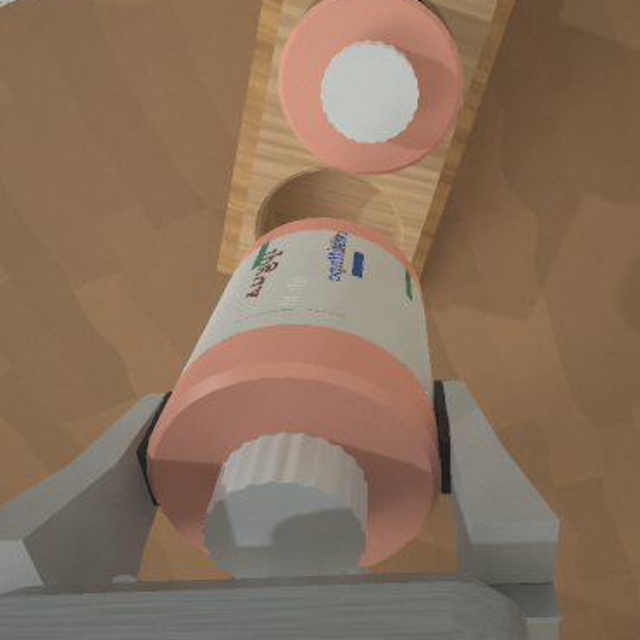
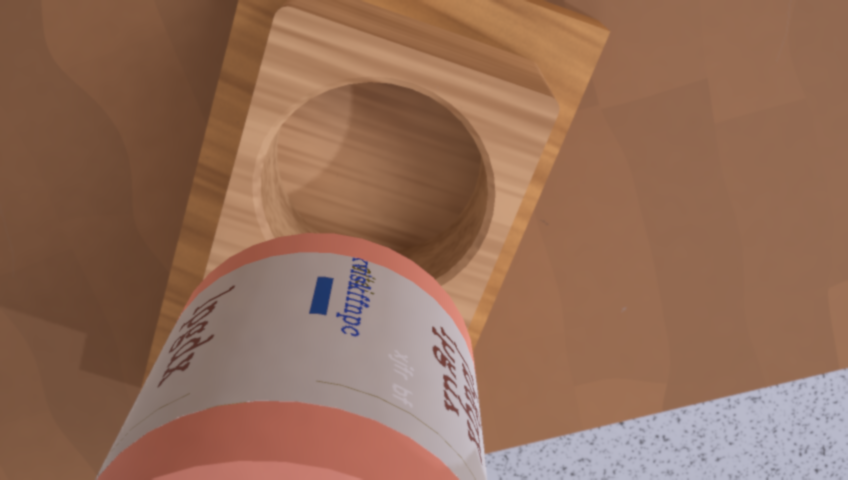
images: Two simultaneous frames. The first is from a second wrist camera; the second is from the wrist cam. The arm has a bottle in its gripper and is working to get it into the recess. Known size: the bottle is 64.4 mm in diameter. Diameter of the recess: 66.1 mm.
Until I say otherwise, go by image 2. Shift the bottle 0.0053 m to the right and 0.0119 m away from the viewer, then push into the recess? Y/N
No. That move goes the wrong way. Move the bottle 0.0053 m to the right and 0.0119 m toward the viewer. Then push it straight in.
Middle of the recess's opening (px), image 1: (329, 238)
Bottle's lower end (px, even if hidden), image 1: (327, 301)
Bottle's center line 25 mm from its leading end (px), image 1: (319, 346)
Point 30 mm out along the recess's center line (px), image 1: (322, 269)
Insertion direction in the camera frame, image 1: [0.00, -0.41, 0.91]
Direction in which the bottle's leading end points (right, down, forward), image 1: [0.00, -0.41, 0.91]
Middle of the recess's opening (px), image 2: (374, 196)
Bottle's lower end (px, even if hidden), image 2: (324, 365)
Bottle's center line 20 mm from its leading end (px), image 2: (314, 420)
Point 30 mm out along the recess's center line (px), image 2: (368, 238)
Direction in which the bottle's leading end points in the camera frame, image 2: [0.00, -0.41, 0.91]
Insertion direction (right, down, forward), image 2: [0.00, -0.41, 0.91]
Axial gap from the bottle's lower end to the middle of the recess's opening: 0.0735 m
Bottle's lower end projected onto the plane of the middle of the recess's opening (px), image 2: (349, 231)
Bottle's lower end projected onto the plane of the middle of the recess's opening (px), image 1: (342, 216)
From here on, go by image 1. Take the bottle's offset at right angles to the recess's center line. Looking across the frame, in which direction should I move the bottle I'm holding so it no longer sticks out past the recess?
To the left.
